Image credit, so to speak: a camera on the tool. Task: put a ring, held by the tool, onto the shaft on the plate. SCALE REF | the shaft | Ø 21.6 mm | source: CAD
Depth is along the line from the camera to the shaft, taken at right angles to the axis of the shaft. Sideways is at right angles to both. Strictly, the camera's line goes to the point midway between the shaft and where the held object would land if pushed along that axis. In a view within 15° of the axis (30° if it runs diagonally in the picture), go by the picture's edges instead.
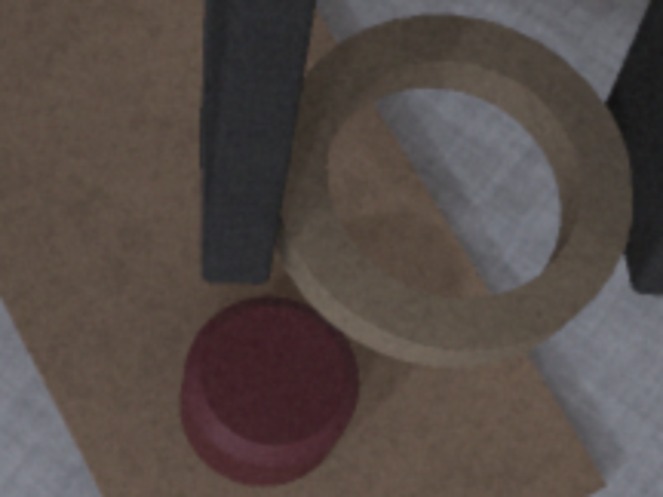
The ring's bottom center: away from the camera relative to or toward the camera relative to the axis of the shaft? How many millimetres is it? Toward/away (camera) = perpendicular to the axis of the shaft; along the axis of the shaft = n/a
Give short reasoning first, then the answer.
Bottom at (439, 200), shaft at (273, 374)
Gap along the axis ≈ 26.3 mm
Pushed straight on, it lands at (390, 288)
Its miss has a component of 127.7 px away from the camera
Scale that way ≈ 7.72 px/mm
Offset = 127.7 / 7.72 = 16.5 mm
Answer: 16.5 mm away
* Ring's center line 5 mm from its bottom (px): (452, 180)
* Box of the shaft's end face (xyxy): [201, 306, 345, 445]
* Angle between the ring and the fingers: 17°
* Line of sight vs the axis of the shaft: 18°
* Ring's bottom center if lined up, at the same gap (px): (302, 300)
